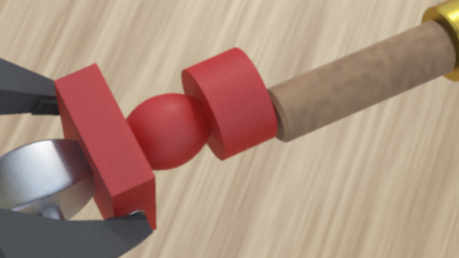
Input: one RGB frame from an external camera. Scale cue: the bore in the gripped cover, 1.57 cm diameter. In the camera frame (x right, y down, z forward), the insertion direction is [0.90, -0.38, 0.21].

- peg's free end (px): (272, 117)
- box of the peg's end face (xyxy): [260, 95, 284, 140]
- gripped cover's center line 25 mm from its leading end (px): (165, 132)
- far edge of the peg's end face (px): (264, 120)
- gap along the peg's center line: 1.1 mm
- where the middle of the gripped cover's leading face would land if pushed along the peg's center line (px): (258, 90)
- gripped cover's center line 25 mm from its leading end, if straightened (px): (165, 129)
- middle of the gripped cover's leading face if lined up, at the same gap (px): (268, 119)
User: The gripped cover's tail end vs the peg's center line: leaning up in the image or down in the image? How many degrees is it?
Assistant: 1 degree down
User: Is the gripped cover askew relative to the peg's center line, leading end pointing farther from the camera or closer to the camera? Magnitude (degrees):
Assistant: 4 degrees closer
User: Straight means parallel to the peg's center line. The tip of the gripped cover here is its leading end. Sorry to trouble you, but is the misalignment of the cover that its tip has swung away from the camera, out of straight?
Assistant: No
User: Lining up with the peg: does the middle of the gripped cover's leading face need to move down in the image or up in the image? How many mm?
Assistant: 7.6 mm down
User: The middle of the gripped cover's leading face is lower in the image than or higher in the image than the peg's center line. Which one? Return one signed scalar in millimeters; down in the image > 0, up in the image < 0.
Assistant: -7.6
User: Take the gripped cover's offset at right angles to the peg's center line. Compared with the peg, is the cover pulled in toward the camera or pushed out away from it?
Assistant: Pushed out
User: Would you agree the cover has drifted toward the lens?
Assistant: No
